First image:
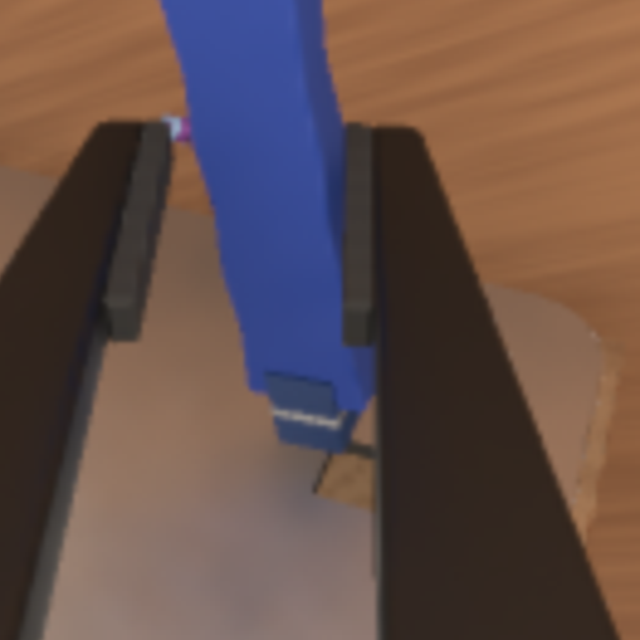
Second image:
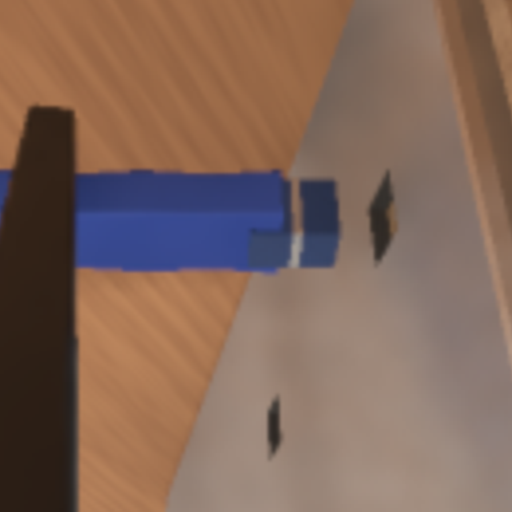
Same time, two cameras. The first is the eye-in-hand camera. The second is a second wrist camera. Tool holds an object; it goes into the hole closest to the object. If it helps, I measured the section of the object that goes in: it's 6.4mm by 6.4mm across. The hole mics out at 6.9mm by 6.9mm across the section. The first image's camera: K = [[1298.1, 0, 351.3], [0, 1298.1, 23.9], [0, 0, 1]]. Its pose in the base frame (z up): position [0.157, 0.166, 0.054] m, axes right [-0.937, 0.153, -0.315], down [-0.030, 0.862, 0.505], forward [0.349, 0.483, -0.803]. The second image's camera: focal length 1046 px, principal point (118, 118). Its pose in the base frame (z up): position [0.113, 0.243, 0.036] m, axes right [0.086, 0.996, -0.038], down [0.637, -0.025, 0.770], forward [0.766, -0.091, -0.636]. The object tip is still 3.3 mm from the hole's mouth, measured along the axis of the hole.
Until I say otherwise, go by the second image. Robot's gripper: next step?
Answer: Swing the object's back end 5° up in the image and 8° towards the camera, pivoting on its tip. Turn it 2° counterclockwise, as seen from its back end. Shift the object 0.9 mm up in the image and 4.3 mm towards the camera. Then guide it straight in.

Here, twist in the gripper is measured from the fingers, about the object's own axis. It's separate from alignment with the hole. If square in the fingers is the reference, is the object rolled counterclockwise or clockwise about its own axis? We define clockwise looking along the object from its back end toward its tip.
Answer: clockwise

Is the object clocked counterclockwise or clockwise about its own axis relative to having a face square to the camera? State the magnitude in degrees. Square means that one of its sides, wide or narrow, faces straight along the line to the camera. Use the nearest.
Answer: Hard to tell from this view: probably between 27° counterclockwise and 56° counterclockwise. I'd look again from closer, or from another side.
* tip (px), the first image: (324, 423)
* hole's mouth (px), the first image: (358, 474)
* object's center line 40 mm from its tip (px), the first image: (251, 51)
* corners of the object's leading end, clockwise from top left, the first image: (305, 393), (368, 404), (343, 456), (279, 443)
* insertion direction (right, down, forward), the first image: [-0.02, 0.84, 0.54]
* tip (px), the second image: (335, 223)
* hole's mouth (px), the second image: (382, 218)
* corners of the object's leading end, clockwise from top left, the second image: (336, 178), (341, 234), (334, 268), (330, 213)
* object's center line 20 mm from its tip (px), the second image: (131, 222)
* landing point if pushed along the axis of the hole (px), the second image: (368, 226)
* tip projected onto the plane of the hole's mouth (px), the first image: (323, 447)
